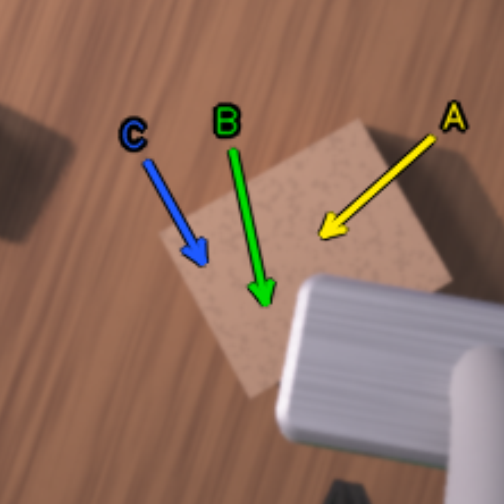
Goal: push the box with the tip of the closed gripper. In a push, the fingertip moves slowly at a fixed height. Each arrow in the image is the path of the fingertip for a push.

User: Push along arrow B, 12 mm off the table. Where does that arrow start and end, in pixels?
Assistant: From (233, 151) to (265, 302)

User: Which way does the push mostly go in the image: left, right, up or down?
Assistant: down

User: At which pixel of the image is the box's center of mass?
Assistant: (307, 252)

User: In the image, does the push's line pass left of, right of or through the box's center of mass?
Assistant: Left of it

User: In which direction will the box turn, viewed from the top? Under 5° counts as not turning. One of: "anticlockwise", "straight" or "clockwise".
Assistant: anticlockwise
